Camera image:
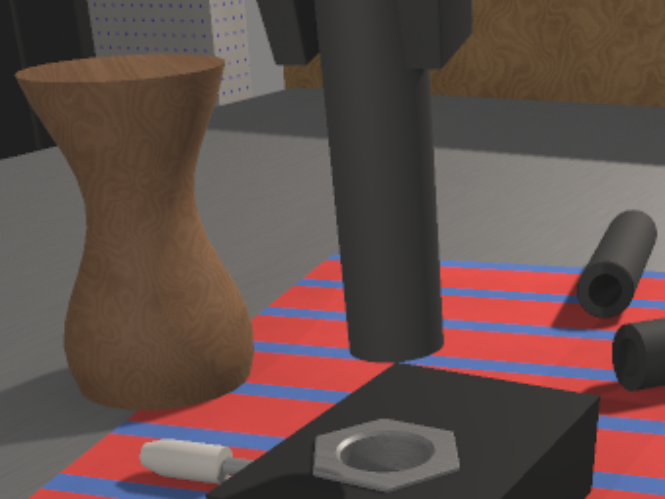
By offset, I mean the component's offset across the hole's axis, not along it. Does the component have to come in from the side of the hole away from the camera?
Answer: Yes

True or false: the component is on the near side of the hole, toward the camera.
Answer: False

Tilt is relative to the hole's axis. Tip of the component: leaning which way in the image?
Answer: Right

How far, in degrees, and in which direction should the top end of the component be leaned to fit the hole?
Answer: 3.3° to the right

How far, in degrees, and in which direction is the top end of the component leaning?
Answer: 3.3° to the left

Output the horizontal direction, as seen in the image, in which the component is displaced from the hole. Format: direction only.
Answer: right

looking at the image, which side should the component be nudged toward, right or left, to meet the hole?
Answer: left

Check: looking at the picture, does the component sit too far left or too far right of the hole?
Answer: Too far right
